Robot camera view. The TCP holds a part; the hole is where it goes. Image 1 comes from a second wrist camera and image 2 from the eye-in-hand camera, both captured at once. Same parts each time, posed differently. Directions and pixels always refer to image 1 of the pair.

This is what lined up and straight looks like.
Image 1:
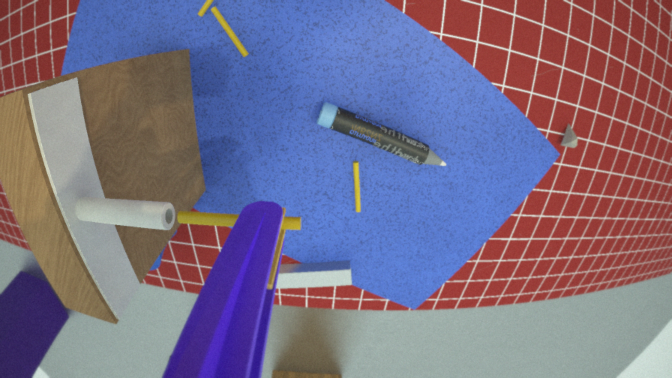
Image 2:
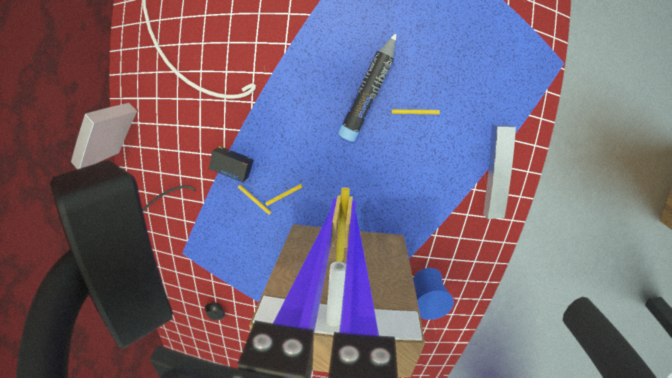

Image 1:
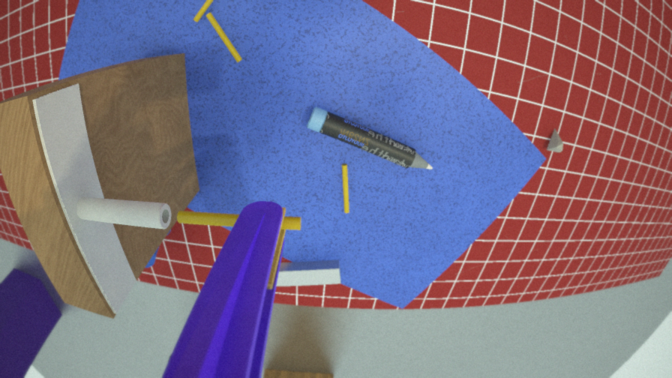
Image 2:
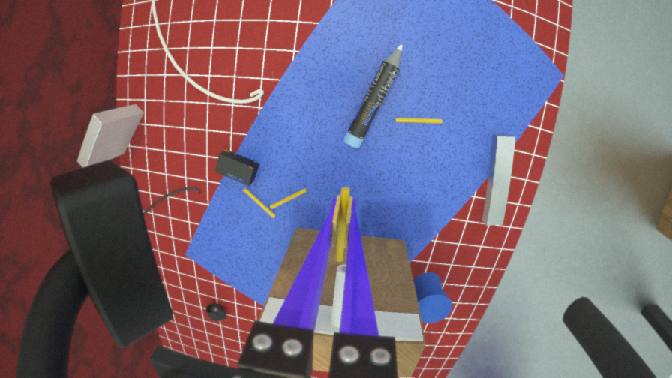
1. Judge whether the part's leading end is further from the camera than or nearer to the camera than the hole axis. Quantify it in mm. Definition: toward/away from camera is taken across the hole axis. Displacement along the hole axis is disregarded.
Nearer, 8 mm
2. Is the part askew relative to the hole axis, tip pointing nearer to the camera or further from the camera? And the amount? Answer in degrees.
Further, 1 degree
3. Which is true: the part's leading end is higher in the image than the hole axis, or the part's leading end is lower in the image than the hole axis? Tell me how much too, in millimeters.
0 mm

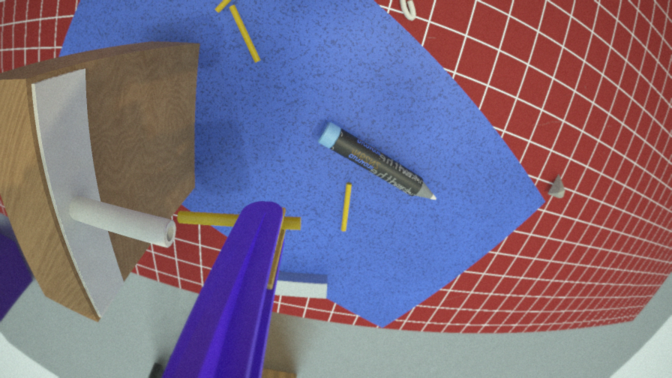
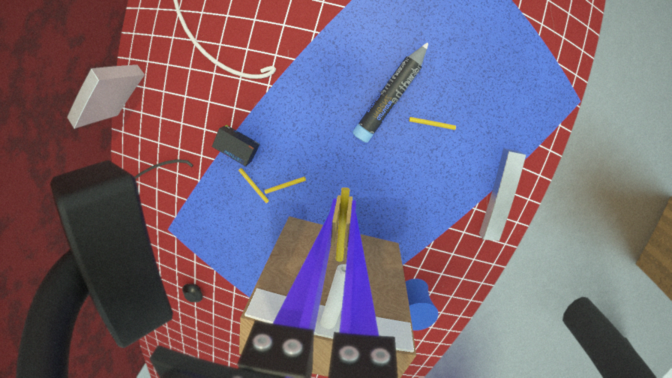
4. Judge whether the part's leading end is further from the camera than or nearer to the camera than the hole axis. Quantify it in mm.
Further, 1 mm
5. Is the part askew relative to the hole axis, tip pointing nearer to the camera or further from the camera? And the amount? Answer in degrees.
Further, 6 degrees
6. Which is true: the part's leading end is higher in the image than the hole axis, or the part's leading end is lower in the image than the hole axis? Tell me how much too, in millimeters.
Higher, 7 mm

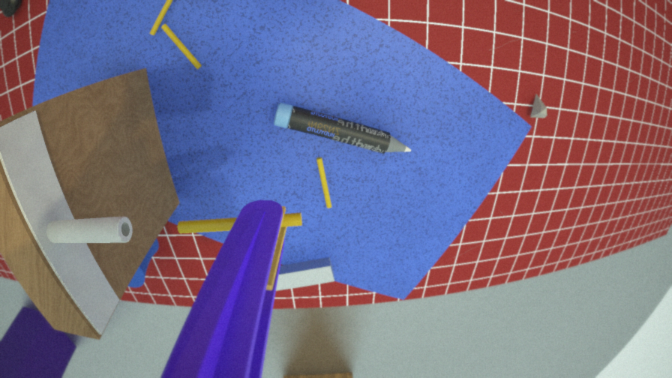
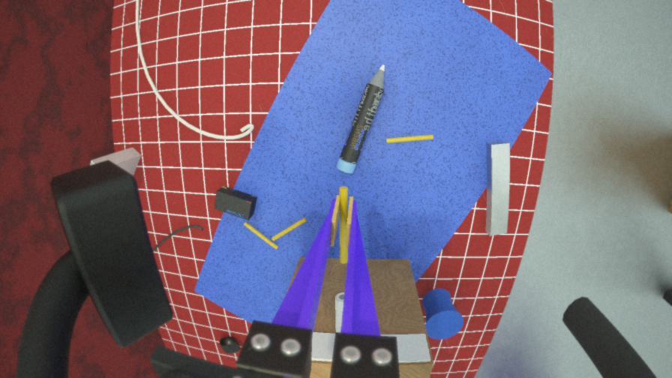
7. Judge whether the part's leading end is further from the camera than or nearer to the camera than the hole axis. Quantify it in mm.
0 mm
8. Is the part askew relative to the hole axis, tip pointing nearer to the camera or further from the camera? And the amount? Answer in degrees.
0 degrees
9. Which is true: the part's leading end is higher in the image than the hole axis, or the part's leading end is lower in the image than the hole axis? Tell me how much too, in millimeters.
0 mm

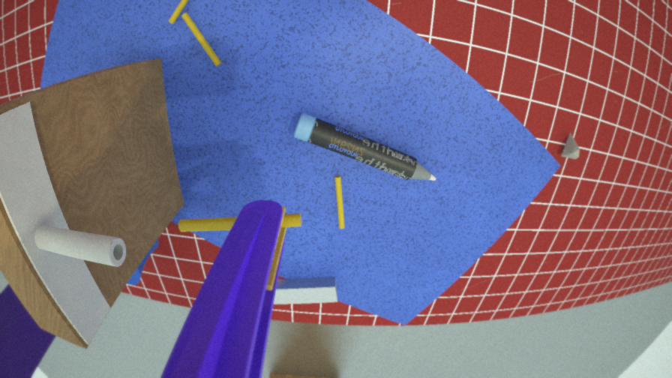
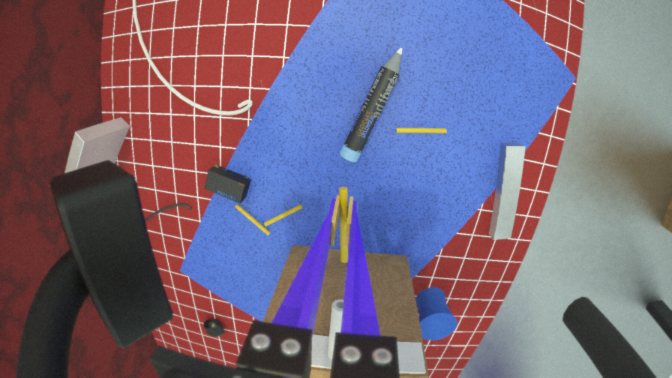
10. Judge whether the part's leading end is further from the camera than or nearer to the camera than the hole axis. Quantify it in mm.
Further, 14 mm
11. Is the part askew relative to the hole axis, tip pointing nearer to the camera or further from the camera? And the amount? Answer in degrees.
Further, 2 degrees
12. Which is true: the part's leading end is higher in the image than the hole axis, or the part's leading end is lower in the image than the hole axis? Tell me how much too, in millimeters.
Higher, 13 mm
